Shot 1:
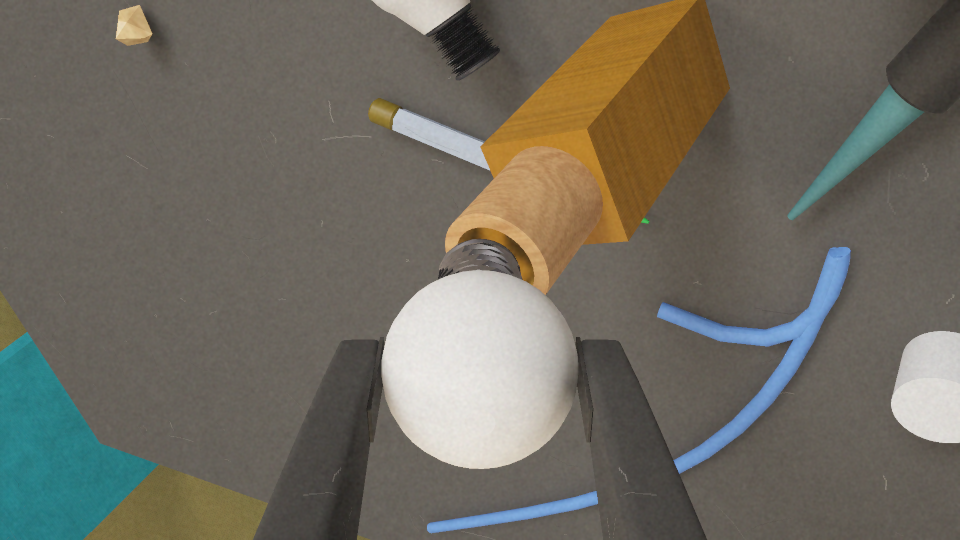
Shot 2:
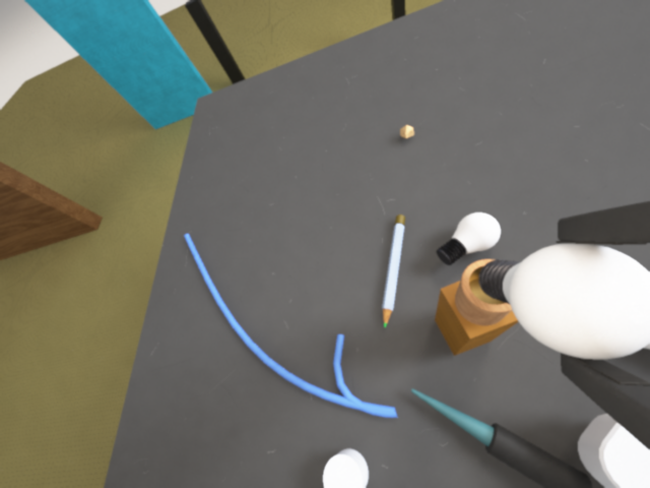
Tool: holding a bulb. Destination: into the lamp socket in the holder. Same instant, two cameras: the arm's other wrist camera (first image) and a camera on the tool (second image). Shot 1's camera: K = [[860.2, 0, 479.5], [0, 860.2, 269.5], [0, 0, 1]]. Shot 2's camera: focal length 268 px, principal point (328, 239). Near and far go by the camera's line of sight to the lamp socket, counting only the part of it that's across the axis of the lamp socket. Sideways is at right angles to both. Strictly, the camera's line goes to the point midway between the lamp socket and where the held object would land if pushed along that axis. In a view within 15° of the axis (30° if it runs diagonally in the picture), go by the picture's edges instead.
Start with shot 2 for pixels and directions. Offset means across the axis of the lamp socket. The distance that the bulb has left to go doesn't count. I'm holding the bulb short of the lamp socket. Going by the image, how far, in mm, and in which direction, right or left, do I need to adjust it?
1 mm, left

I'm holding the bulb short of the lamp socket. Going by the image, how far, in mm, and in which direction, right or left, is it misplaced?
1 mm, right

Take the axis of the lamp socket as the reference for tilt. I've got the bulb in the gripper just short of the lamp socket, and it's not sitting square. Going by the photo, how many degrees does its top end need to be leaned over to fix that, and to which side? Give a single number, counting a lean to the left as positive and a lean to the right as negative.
13°

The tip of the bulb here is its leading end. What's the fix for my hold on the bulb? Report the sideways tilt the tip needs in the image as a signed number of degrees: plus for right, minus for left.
13°

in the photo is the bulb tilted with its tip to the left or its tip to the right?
left

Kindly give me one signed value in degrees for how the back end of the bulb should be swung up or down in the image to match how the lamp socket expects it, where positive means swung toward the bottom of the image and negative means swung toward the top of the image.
-30°

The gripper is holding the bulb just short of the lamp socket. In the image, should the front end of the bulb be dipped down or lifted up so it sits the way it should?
down
